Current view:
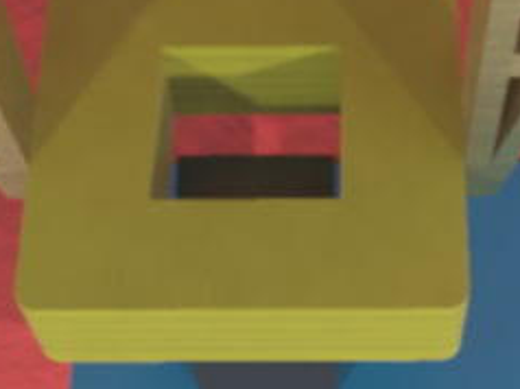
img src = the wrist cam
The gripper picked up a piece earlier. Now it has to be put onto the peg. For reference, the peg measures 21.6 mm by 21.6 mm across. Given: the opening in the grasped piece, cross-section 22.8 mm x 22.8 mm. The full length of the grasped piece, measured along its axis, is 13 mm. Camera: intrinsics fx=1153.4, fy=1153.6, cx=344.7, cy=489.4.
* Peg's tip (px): (254, 221)
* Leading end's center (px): (256, 185)
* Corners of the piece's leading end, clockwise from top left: (75, 29), (447, 27), (460, 360), (40, 362)
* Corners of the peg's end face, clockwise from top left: (178, 154), (334, 153), (334, 290), (170, 291)
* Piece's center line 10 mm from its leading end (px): (249, 136)
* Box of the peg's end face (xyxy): [170, 153, 334, 291]
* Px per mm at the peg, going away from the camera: 6.3
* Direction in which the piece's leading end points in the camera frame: [0.01, 0.35, 0.93]
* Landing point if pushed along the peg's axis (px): (257, 197)
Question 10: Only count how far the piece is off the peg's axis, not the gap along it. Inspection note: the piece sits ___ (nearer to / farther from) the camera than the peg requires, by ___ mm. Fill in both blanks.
Farther from, 3.6 mm
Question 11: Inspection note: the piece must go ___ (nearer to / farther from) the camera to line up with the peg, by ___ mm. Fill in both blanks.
Nearer to, 3.6 mm
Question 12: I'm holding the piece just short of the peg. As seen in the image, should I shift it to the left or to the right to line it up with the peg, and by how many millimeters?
To the left, 0.9 mm
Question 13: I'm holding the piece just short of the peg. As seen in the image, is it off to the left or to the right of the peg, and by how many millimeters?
To the right, 0.9 mm
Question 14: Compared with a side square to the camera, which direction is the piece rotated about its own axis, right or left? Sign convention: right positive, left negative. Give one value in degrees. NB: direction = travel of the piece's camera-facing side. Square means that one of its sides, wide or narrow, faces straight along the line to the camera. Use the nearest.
-8
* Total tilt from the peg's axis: 0 degrees
